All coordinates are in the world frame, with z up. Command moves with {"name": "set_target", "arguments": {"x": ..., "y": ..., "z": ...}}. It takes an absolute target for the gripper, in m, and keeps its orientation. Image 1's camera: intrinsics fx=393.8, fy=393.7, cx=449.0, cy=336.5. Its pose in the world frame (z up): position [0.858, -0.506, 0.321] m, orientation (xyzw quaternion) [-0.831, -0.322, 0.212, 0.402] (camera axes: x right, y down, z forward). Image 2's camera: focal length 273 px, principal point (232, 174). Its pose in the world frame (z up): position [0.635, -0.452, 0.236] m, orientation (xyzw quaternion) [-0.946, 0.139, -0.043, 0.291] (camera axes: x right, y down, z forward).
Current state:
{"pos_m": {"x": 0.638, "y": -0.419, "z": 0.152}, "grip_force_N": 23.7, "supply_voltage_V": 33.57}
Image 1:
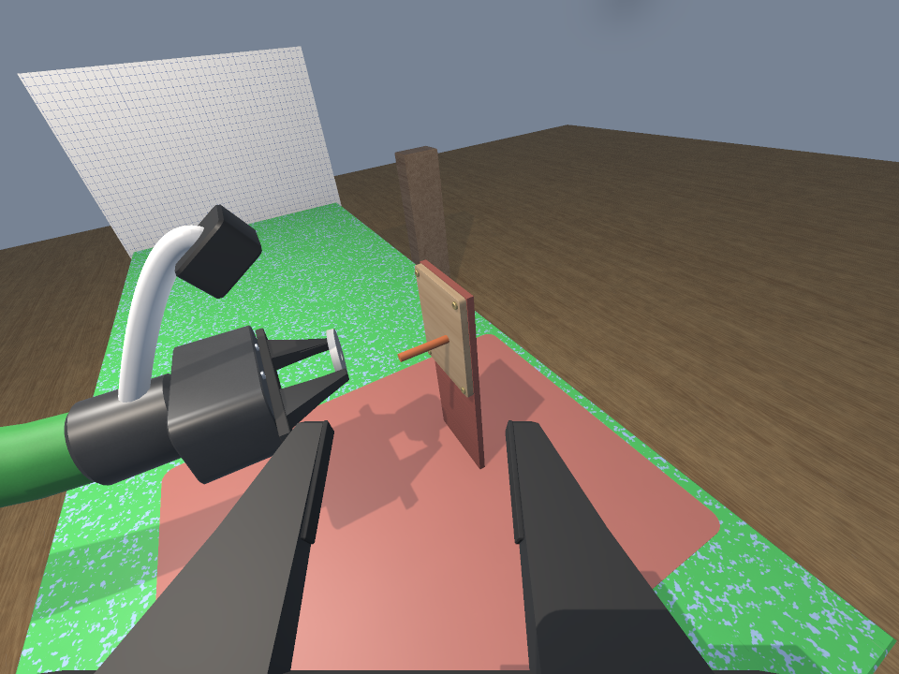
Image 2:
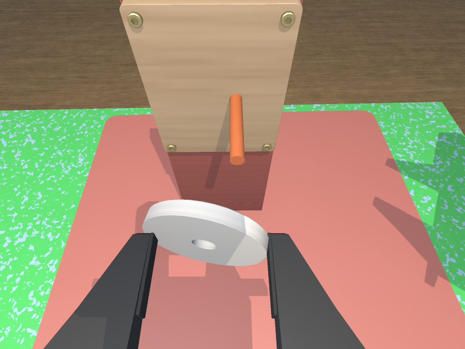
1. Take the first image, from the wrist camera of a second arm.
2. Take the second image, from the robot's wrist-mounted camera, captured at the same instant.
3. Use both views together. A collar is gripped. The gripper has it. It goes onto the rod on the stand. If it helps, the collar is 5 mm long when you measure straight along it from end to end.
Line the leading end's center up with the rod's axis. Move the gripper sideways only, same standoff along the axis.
{"name": "set_target", "arguments": {"x": 0.648, "y": -0.422, "z": 0.138}}

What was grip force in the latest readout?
23.7 N
